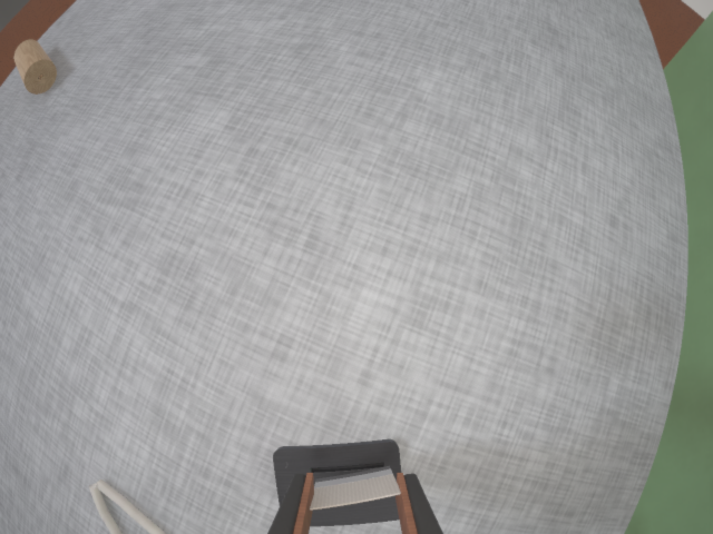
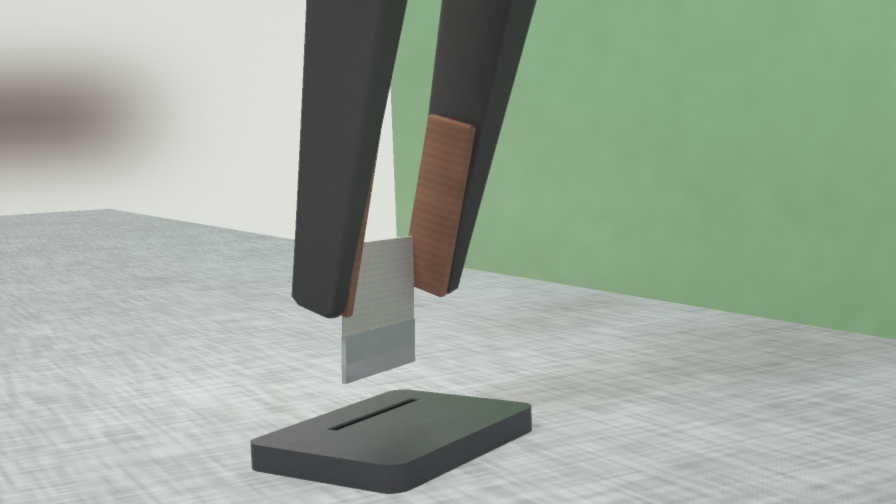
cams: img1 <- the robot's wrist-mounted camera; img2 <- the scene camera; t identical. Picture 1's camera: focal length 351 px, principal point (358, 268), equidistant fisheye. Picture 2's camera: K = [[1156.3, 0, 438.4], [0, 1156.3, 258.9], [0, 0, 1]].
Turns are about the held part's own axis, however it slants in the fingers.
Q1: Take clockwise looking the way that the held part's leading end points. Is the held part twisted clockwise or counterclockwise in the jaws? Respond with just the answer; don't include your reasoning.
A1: counterclockwise

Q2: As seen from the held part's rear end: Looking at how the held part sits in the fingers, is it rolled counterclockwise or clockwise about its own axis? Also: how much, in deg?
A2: 11° counterclockwise

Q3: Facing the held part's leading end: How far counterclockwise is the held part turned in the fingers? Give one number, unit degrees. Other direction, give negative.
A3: -11

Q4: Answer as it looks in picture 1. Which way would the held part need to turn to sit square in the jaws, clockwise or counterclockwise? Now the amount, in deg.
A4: 11° clockwise

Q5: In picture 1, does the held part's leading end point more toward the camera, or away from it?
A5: away
